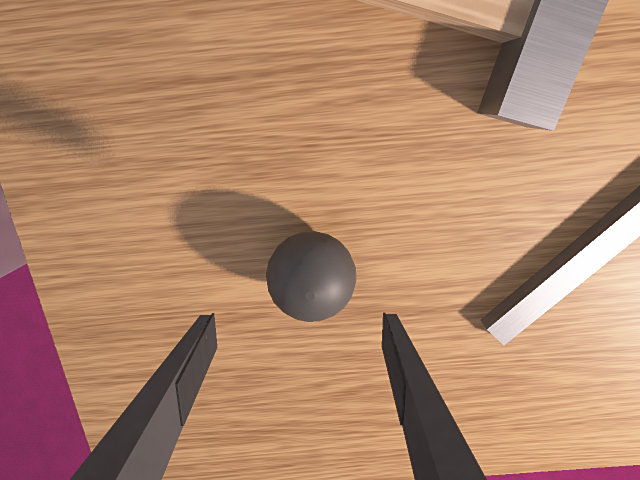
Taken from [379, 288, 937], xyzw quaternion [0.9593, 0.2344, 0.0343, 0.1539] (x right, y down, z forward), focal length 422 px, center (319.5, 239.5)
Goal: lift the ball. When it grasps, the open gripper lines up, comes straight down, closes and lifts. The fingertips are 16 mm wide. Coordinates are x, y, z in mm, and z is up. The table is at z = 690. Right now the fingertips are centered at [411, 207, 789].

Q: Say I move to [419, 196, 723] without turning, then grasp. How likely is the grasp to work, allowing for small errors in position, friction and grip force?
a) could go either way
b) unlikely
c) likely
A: a

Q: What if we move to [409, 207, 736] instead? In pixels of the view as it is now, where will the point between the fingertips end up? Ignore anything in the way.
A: [301, 276]

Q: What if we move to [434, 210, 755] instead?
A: [348, 309]

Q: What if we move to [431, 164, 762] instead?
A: [300, 388]

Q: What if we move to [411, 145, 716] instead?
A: [258, 349]
